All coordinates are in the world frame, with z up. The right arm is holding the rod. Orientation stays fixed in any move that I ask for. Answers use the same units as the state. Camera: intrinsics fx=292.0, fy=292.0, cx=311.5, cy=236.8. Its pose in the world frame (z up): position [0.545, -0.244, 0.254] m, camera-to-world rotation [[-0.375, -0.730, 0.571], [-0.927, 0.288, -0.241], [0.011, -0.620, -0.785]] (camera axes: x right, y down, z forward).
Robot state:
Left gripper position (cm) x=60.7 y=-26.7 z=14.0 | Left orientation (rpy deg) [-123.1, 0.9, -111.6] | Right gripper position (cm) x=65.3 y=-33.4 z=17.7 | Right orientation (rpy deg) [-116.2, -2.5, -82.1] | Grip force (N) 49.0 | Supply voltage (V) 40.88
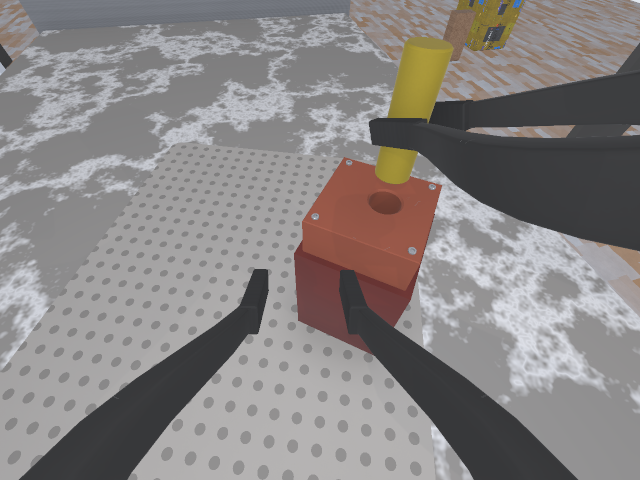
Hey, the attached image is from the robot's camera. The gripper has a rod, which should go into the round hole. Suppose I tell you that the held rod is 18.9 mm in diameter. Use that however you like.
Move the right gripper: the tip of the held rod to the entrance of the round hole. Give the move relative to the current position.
x=-0.3 y=0.2 z=-1.7
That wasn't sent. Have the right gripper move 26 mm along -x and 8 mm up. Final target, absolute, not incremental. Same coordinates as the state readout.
x=62.7 y=-33.4 z=18.5
